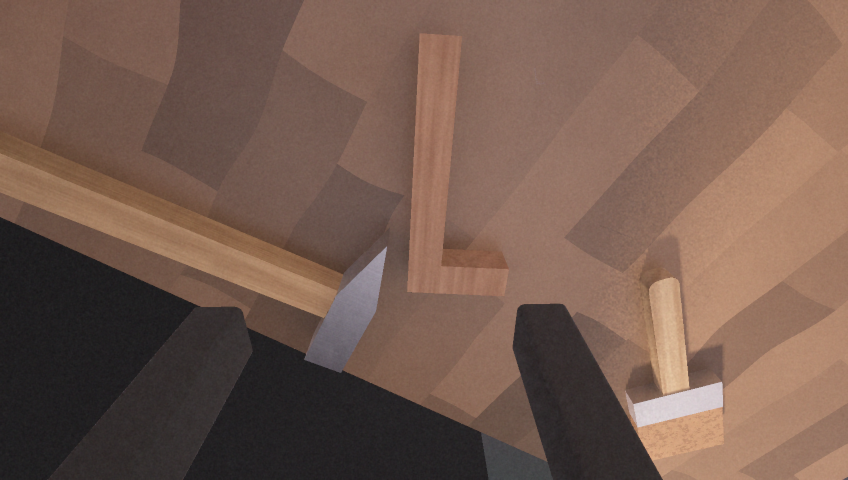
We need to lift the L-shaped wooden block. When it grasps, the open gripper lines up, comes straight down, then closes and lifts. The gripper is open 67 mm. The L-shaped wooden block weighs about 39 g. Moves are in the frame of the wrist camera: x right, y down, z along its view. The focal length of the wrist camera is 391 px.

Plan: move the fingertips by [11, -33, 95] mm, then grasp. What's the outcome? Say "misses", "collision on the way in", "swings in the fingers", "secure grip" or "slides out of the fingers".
misses
